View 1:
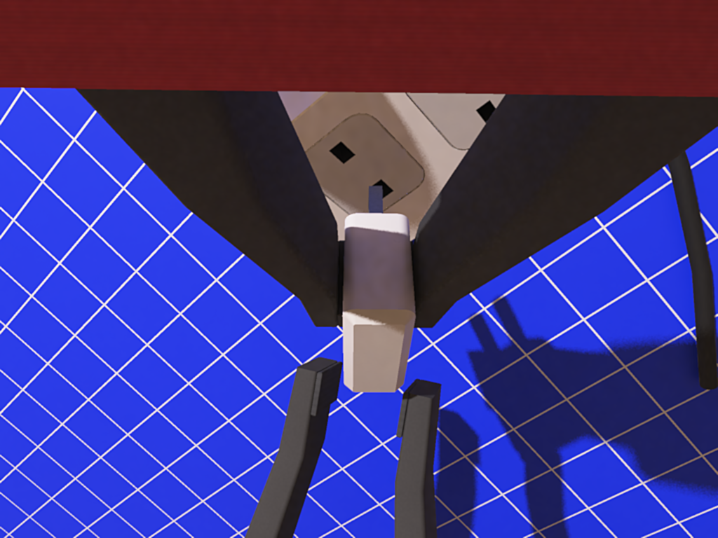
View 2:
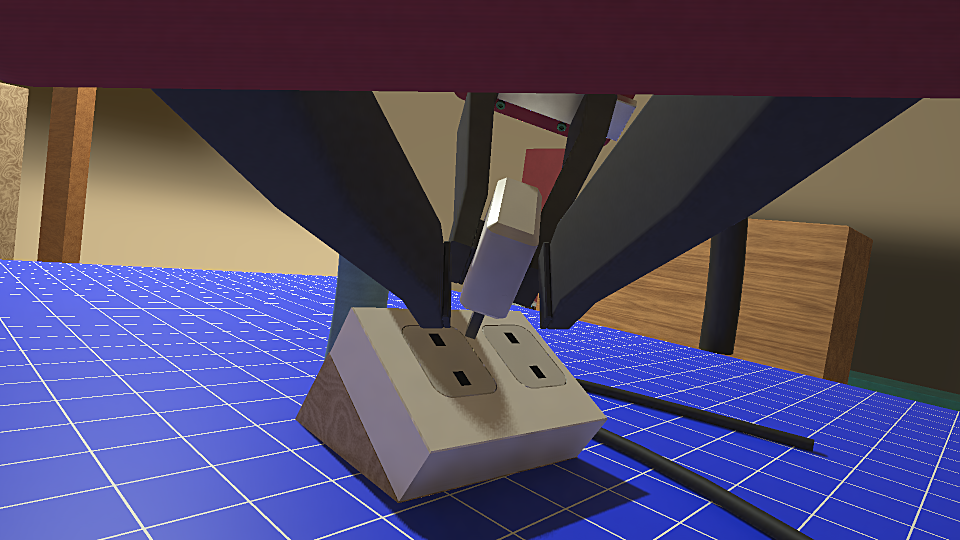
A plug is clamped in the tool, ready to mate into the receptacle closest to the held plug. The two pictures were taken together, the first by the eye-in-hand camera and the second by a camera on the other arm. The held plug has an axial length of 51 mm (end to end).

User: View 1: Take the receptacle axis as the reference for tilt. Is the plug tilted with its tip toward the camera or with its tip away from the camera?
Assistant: It's tilted 4° with its tip toward the camera.
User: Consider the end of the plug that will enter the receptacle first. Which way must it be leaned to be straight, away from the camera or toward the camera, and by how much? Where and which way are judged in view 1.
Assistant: Away from the camera, 4°
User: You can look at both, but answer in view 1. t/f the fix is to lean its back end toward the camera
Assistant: true
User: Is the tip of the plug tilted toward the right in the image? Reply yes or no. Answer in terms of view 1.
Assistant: yes
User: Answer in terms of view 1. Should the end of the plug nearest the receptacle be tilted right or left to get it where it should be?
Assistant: left
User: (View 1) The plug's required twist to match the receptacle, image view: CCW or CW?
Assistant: CCW
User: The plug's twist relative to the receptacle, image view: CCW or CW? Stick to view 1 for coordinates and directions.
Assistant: CW
